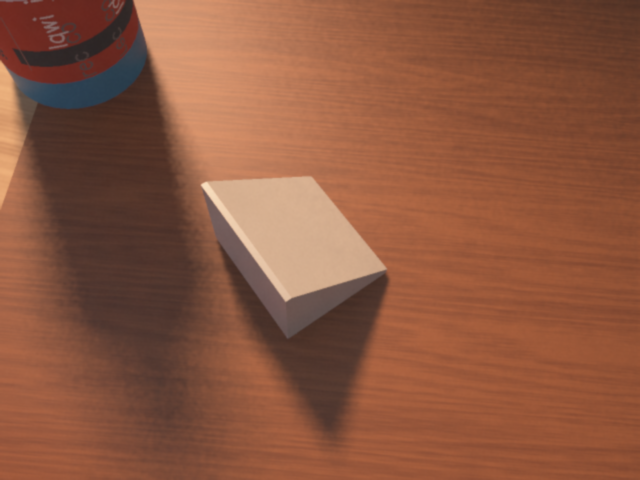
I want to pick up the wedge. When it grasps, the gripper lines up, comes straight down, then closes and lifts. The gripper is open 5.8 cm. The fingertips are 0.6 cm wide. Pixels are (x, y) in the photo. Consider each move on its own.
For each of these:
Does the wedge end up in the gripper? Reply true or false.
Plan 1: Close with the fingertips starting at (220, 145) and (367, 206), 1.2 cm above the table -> false
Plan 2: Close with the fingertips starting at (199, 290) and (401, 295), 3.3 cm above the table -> false
